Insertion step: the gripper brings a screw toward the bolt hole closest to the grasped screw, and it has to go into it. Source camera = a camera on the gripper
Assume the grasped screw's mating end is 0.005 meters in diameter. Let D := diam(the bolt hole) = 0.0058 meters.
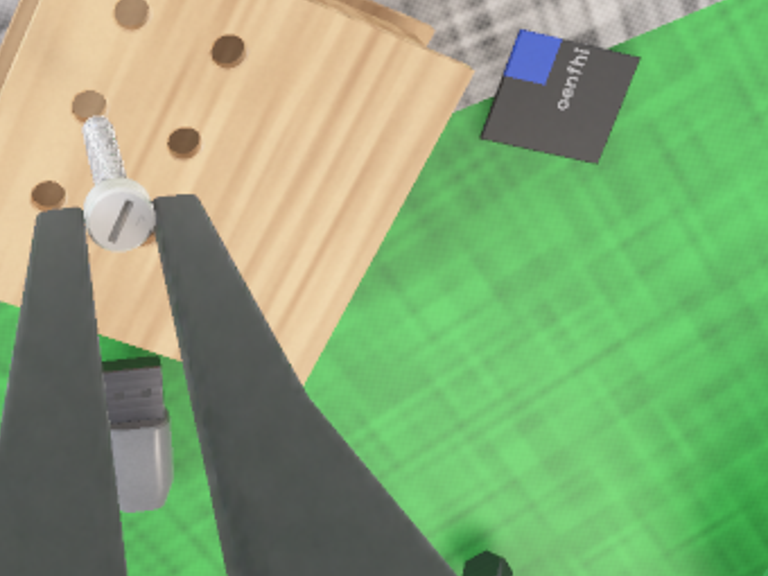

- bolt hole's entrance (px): (89, 107)
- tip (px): (97, 129)
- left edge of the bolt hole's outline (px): (72, 111)
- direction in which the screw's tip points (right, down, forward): [-0.13, -0.36, 0.93]
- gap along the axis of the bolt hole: 7 mm
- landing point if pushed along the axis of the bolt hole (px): (94, 112)
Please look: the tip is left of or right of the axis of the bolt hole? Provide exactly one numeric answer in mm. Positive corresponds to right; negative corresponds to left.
1
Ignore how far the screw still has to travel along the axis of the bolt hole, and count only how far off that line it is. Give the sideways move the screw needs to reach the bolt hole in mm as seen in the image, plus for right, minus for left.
-1 mm
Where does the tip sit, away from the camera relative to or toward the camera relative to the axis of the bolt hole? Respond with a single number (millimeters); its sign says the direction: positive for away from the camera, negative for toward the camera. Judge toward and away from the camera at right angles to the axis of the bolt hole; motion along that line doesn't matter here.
1
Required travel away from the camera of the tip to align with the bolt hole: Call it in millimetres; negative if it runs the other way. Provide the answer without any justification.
-1
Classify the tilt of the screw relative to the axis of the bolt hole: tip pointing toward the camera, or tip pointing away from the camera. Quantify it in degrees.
away, 2 degrees
